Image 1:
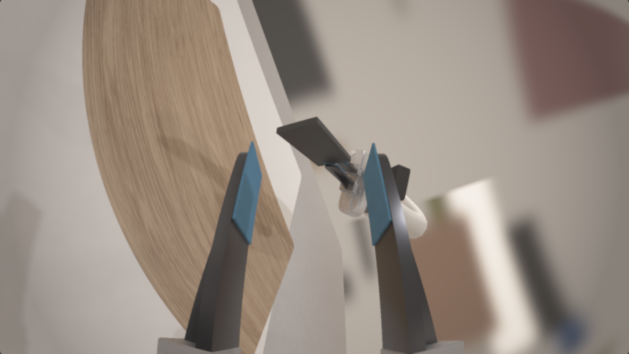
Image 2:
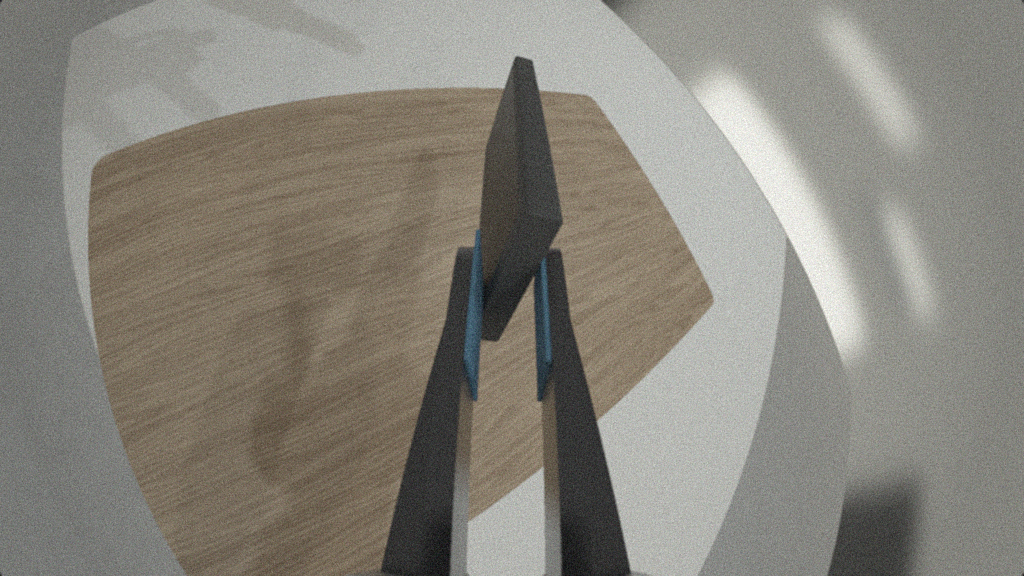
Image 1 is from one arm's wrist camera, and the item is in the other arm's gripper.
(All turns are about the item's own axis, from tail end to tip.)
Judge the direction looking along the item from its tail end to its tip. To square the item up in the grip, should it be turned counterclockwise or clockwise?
counterclockwise

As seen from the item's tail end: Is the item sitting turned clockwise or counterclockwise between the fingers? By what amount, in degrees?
clockwise, 16 deg

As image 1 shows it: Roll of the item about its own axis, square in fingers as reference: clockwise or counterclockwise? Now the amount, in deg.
counterclockwise, 16 deg
